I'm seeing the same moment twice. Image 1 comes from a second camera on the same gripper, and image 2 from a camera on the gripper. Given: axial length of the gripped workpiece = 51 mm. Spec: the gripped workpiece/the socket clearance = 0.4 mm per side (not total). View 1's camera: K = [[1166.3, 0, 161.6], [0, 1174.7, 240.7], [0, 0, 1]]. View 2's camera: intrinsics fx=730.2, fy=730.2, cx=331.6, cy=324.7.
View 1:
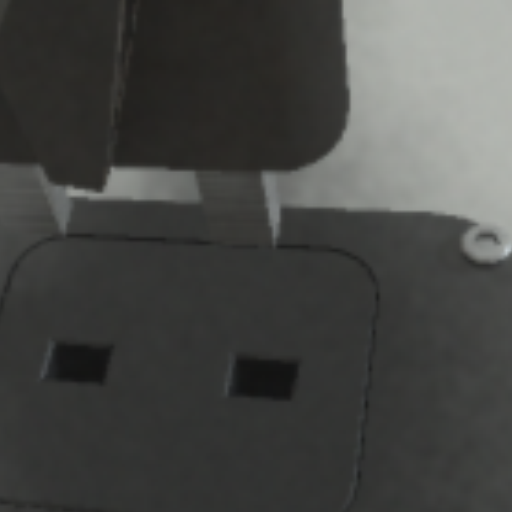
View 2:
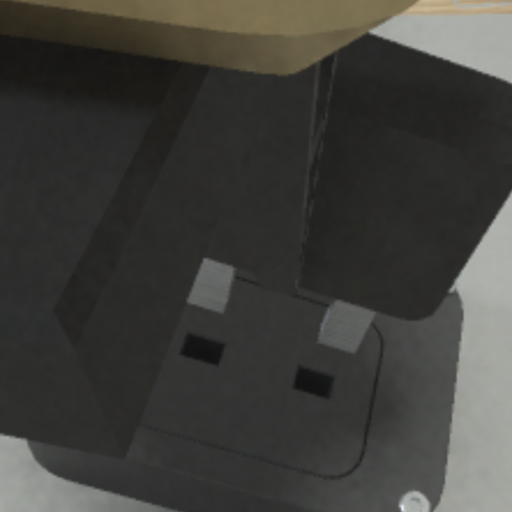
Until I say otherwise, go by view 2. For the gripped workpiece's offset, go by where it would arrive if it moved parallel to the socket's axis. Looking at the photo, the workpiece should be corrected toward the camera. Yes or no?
No
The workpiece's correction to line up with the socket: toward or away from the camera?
Away
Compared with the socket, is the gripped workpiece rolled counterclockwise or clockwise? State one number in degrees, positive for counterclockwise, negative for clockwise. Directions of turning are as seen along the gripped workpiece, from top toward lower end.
0.0
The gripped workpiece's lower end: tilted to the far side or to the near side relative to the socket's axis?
near side
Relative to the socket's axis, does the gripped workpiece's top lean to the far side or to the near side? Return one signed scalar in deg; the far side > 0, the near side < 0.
2.1
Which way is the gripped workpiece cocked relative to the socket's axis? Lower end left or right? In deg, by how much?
0.0°
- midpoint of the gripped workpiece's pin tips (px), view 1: (141, 226)
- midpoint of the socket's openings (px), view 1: (167, 368)
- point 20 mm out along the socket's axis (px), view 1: (134, 266)
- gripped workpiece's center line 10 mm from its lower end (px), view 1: (120, 164)
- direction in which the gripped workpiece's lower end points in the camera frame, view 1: [0.18, 0.57, 0.80]
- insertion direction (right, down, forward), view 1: [0.17, 0.60, 0.78]
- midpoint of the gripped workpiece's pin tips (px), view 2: (273, 320)
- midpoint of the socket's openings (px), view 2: (259, 365)
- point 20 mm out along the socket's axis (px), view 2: (278, 307)
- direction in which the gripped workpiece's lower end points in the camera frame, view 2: [-0.25, 0.56, 0.79]
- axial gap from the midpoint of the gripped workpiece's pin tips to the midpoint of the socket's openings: 21.7 mm
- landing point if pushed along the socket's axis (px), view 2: (253, 381)
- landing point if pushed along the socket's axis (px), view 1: (176, 340)
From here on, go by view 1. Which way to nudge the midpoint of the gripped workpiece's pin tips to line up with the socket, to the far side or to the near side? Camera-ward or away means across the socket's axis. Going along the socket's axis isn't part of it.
near side
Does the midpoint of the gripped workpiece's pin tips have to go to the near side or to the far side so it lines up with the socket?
near side
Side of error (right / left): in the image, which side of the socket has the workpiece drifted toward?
Right
